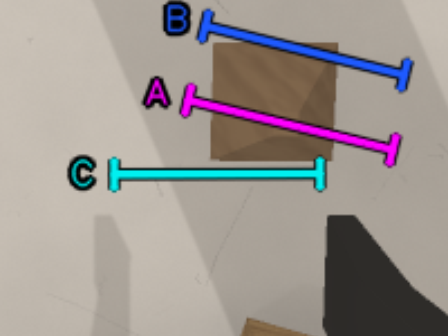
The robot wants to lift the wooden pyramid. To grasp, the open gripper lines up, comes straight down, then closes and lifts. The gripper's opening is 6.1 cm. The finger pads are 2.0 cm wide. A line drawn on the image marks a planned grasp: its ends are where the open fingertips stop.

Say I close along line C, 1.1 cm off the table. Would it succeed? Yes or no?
No
